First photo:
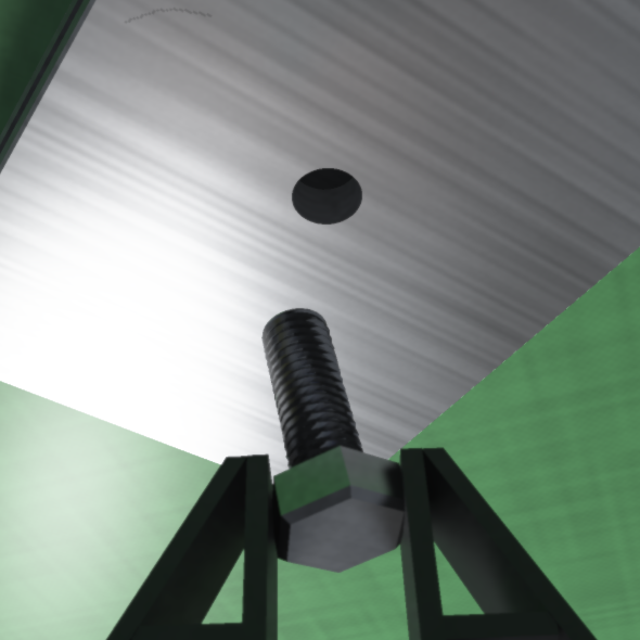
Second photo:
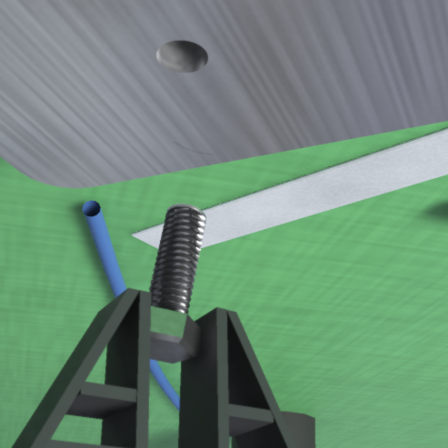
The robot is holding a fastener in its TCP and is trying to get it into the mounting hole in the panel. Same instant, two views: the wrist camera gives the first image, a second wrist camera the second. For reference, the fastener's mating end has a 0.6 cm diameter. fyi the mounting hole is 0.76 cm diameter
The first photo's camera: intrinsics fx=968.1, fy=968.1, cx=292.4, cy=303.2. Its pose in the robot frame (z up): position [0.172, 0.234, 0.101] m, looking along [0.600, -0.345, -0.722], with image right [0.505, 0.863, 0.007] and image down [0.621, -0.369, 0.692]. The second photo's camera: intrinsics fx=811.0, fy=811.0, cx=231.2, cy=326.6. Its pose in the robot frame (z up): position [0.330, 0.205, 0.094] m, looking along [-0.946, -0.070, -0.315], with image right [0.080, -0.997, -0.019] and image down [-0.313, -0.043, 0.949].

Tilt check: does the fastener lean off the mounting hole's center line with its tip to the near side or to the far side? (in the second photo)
Far side
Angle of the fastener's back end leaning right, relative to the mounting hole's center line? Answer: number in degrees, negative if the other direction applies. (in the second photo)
-8.3
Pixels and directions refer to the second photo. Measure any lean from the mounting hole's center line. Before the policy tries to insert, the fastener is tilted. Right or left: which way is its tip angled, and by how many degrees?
Right, 8.3 degrees
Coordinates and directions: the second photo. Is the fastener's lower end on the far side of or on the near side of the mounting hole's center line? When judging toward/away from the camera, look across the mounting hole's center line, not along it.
Far side
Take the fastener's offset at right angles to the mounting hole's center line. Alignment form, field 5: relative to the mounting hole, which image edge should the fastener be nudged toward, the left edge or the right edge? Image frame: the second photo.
Left edge
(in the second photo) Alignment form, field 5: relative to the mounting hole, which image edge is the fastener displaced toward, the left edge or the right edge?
Right edge
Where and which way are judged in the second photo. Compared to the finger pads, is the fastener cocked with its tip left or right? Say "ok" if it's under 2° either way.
Right
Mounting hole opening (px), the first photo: (327, 196)
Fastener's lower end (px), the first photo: (294, 330)
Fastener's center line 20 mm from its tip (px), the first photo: (341, 522)
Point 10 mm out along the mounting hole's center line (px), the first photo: (330, 258)
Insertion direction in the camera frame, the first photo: [-0.01, -0.69, 0.72]
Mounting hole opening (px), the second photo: (182, 57)
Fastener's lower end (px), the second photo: (186, 214)
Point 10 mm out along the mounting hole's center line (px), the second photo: (179, 116)
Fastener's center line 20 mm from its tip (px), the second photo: (160, 341)
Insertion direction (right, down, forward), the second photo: [0.02, -0.95, 0.32]
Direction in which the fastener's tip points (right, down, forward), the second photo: [0.16, -0.91, 0.39]
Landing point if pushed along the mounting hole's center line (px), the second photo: (192, 76)
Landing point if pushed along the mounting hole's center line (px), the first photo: (292, 173)
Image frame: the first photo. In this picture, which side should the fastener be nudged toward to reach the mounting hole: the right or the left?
It should be nudged toward the right.
